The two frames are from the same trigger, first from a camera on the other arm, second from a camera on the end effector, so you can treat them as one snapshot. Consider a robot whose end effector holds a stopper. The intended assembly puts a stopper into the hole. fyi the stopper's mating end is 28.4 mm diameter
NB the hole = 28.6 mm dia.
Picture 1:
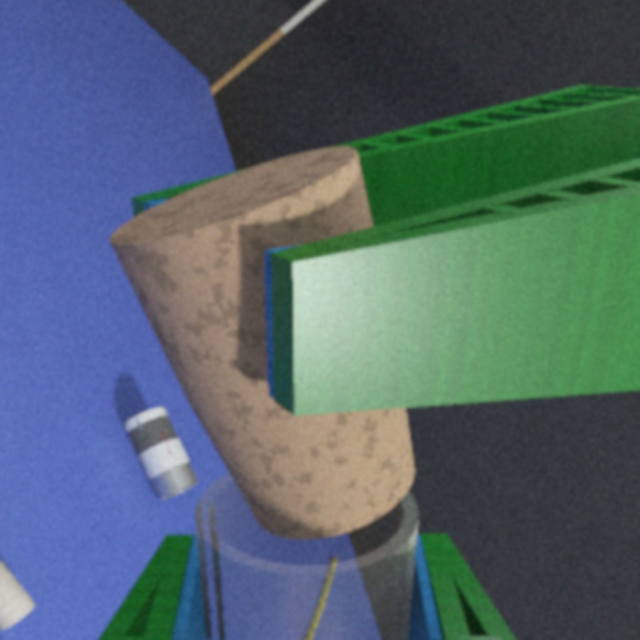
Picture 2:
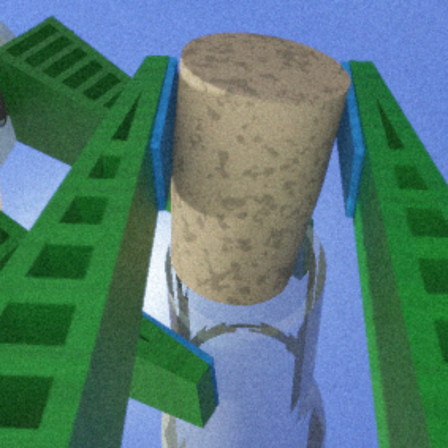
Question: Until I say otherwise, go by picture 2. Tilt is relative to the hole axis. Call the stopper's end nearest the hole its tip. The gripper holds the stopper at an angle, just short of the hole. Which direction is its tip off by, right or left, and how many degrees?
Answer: Left, 8 degrees
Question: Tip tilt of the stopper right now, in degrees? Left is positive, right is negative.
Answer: +8°
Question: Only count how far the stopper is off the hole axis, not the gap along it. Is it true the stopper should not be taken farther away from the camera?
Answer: No
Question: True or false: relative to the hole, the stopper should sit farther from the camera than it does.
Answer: True
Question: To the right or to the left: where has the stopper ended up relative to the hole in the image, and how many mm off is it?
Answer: To the left, 3 mm
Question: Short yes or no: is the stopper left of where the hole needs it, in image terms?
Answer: Yes
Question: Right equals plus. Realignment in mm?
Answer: 3 mm
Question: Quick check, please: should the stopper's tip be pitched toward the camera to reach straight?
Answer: No
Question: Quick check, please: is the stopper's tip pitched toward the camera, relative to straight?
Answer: Yes
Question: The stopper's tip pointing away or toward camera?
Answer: toward
